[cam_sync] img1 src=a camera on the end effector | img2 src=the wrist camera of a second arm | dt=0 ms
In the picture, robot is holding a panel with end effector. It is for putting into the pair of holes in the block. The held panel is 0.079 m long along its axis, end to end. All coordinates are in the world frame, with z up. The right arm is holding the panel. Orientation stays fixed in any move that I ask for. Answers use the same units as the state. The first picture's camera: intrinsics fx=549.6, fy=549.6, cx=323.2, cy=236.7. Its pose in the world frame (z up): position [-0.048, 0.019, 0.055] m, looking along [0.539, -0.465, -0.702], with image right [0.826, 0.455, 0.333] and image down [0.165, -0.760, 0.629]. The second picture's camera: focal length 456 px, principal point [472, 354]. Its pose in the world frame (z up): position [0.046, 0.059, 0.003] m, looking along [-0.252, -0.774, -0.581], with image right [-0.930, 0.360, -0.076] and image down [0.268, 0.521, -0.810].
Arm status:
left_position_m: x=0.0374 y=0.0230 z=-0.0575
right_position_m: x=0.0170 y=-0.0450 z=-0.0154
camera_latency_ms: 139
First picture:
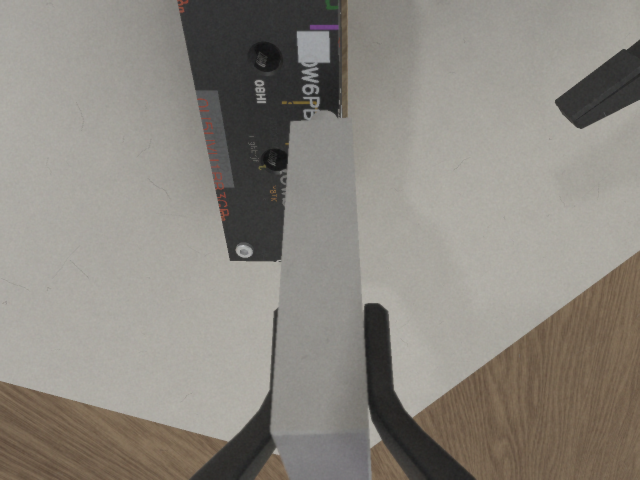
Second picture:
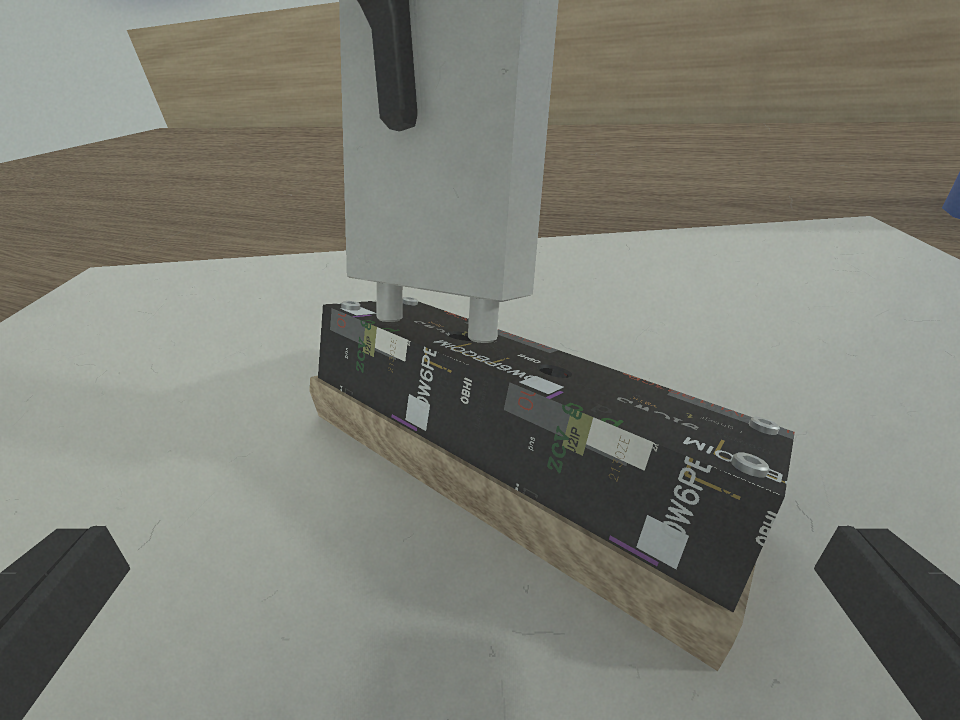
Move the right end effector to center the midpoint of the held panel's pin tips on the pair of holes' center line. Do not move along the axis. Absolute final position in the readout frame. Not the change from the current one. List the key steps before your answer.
Now at x=0.0170 y=-0.0450 z=-0.0154
Move by x=-0.0178 y=0.0042 z=-0.0055
x: 0.0170 - 0.0178 = -0.0008
y: -0.0450 + 0.0042 = -0.0408
z: -0.0154 - 0.0055 = -0.0209
So: x=-0.0008 y=-0.0408 z=-0.0209
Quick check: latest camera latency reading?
139 ms
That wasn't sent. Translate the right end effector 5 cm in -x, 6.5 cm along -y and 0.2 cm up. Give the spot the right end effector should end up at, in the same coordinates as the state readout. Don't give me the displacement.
x=-0.0330 y=-0.1100 z=-0.0134
